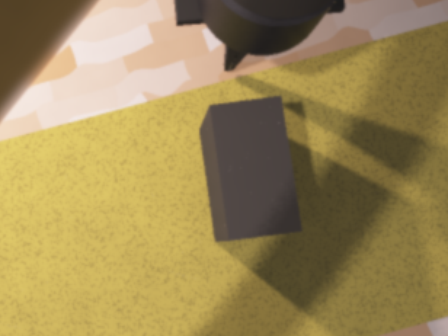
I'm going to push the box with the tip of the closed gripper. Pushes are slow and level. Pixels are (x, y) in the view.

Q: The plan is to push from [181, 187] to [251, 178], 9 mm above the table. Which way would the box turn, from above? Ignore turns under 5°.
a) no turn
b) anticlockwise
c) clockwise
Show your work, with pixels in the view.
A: In the view, it goes mostly right.
The center of mass is at [245, 175]. Projected to the push's height, it's at [238, 179].
The push's line passes through the center of mass.
Pushing right, through the center of mass, slides it with almost no turn.
Answer: a
